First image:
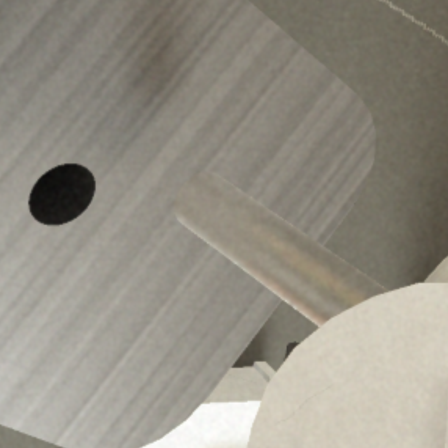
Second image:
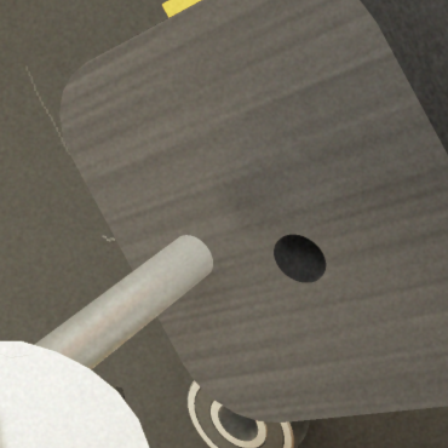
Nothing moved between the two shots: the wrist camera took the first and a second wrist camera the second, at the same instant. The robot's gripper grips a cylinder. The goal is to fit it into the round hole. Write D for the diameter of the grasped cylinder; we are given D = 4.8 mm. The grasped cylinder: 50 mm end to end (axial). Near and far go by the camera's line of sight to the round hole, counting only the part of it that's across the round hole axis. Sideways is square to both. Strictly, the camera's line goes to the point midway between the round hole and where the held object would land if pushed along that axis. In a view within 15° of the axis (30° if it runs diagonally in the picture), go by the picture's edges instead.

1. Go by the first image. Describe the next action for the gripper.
Swing the cylinder's tail end 5° left, pivoting on its leading end. Move the cylinder 7.3 mm left and 4.2 mm closer to the camera. Then push it straight in.
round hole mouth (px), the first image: [62, 194]
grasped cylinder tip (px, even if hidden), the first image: [195, 196]
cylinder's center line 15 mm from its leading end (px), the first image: [309, 277]
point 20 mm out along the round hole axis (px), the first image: [179, 325]
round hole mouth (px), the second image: [299, 258]
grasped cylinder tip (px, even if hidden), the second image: [196, 253]
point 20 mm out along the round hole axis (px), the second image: [208, 359]
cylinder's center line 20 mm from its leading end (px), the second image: [72, 349]
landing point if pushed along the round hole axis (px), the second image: [225, 226]
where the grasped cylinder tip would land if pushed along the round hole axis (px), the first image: [158, 160]
